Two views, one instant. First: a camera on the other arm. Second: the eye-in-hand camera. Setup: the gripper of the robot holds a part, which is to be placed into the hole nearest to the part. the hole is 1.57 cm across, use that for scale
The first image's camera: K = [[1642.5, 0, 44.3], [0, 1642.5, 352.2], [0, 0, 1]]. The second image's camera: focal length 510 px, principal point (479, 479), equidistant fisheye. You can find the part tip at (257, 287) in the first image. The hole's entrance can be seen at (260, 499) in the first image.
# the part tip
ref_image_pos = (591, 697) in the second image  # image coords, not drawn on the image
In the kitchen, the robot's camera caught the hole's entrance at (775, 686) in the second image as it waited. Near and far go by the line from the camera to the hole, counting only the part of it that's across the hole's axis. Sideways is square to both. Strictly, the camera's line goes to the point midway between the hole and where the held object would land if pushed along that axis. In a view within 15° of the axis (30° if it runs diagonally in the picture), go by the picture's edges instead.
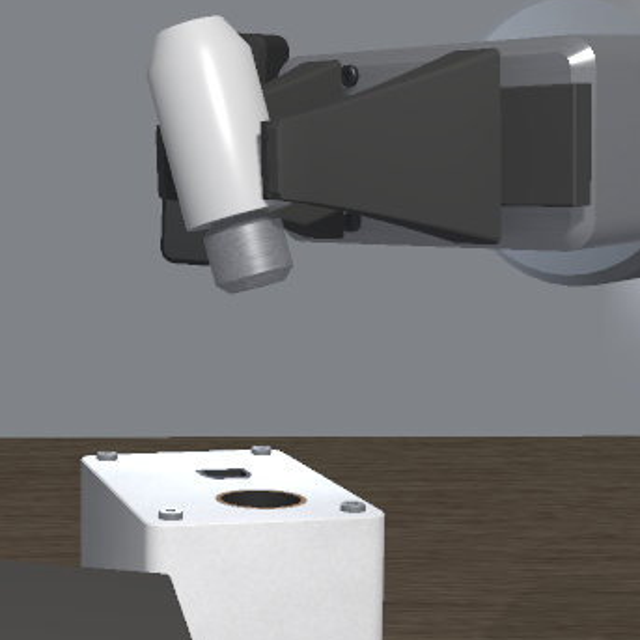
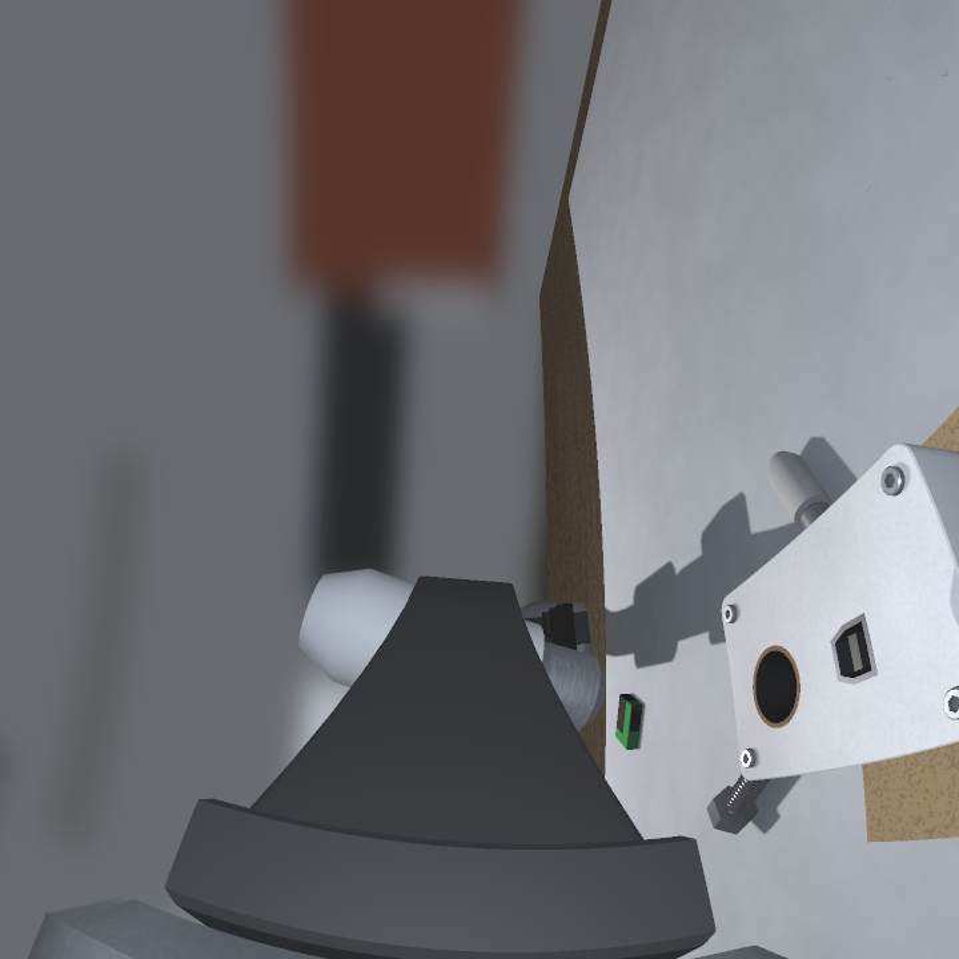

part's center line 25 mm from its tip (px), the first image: (224, 162)
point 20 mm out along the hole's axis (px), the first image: (262, 398)
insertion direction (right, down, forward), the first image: [0.00, 0.99, 0.12]
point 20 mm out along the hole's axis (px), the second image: (693, 696)
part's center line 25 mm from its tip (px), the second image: (461, 661)
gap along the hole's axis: 42 mm
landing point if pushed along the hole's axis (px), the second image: (778, 681)
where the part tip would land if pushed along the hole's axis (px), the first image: (254, 497)
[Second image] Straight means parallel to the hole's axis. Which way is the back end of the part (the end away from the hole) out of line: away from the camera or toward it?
Toward it
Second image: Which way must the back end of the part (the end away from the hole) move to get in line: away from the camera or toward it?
Away from the camera
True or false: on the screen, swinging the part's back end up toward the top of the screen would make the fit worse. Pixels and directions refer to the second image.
True
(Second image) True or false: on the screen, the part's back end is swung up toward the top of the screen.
True
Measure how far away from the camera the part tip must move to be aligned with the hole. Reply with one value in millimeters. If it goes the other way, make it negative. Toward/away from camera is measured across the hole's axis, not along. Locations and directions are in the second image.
+1
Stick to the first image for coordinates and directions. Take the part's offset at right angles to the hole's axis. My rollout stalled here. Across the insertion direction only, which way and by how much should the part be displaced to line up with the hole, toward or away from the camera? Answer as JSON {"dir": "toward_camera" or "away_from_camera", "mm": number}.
{"dir": "toward_camera", "mm": 1}
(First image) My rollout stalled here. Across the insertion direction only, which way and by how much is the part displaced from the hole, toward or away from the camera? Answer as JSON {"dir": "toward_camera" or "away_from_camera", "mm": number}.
{"dir": "away_from_camera", "mm": 1}
